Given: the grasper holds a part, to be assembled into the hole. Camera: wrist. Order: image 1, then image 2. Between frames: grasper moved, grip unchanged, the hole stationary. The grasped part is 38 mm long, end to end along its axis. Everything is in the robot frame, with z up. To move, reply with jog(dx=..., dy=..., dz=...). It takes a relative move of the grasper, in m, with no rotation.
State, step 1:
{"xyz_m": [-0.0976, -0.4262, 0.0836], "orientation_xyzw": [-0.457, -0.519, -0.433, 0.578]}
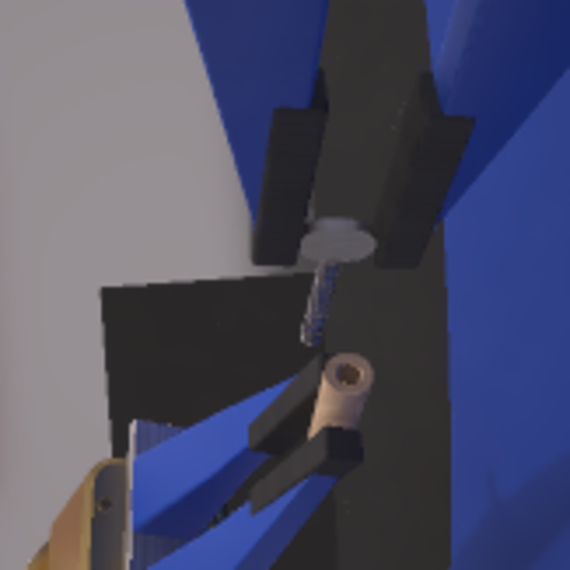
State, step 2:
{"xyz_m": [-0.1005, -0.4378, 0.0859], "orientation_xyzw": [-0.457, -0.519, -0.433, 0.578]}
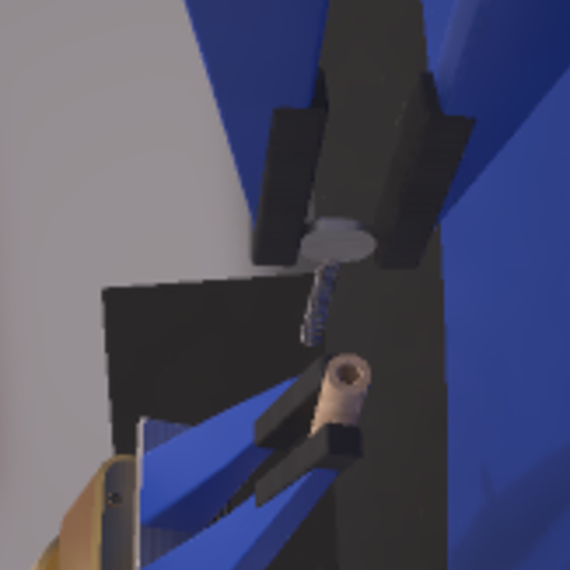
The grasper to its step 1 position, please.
jog(dx=0.0029, dy=0.0116, dz=-0.0023)
